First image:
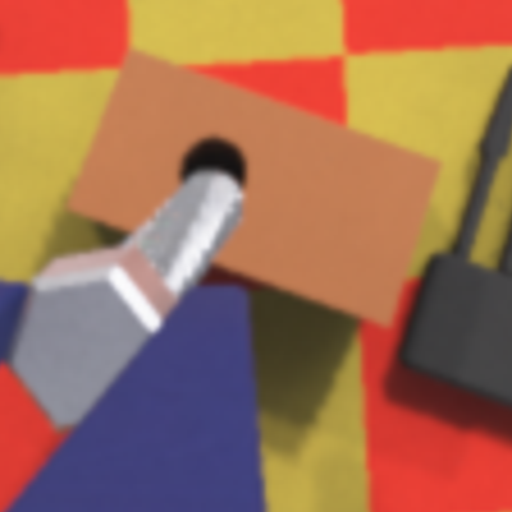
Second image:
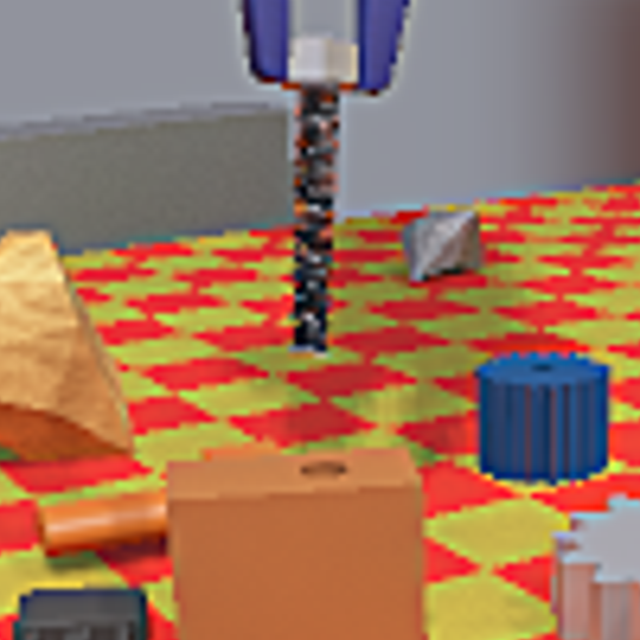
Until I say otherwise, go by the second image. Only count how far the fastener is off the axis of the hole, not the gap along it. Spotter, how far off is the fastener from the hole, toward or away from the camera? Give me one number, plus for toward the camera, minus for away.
-4 mm
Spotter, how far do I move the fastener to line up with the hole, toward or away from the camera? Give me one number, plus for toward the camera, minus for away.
+4 mm
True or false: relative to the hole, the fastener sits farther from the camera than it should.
True
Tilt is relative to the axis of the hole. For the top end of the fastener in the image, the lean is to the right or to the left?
right
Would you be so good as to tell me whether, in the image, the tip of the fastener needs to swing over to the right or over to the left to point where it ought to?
It needs to swing 4° over to the right.
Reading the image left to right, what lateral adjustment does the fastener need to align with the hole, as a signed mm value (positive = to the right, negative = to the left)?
+2 mm
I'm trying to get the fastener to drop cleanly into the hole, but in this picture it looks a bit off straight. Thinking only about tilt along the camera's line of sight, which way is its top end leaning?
Away from the camera
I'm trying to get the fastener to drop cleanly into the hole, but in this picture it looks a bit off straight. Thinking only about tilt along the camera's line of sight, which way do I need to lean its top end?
Toward the camera
